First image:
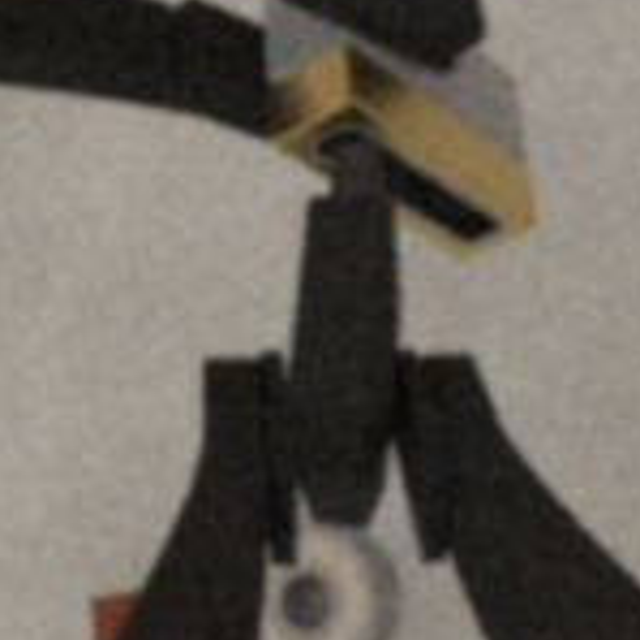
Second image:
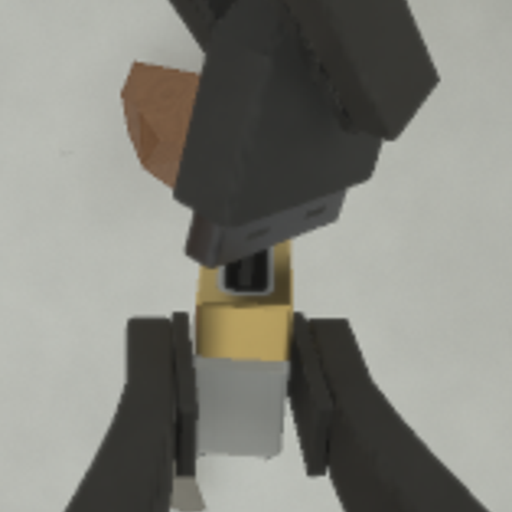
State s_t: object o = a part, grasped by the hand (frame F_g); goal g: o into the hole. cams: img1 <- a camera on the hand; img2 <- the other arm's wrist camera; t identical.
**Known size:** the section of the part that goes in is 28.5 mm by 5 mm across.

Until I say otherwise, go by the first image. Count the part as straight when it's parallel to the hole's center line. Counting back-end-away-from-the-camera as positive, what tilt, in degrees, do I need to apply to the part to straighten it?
-7 degrees
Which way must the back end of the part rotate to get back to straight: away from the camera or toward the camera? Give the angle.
Toward the camera, 7°
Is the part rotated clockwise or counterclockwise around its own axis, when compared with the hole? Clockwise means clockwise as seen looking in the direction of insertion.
Clockwise
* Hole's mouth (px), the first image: (413, 188)
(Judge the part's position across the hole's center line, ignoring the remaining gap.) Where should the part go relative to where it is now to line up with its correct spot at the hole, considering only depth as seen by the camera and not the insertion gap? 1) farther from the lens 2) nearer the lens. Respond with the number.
1
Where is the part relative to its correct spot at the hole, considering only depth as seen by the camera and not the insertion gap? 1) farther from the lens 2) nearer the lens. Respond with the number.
2
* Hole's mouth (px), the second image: (247, 238)
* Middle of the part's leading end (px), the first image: (364, 203)
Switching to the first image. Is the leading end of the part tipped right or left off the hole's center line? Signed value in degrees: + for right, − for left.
10
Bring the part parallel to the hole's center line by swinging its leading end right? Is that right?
No
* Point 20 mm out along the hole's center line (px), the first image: (430, 348)
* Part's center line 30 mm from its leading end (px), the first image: (337, 471)
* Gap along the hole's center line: 3.8 mm
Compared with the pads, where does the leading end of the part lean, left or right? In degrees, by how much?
Right, 8°
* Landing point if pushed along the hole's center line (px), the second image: (264, 261)
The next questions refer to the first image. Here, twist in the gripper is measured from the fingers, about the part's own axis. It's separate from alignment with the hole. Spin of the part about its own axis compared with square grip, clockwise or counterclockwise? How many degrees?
Counterclockwise, 9°
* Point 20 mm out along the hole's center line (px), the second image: (253, 95)
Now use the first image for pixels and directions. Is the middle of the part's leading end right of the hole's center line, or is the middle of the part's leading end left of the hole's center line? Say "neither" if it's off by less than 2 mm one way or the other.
Left
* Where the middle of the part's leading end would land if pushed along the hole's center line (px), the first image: (362, 174)
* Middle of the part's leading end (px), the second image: (266, 235)
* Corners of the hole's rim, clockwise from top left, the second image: (230, 193), (268, 195), (268, 293), (222, 291)
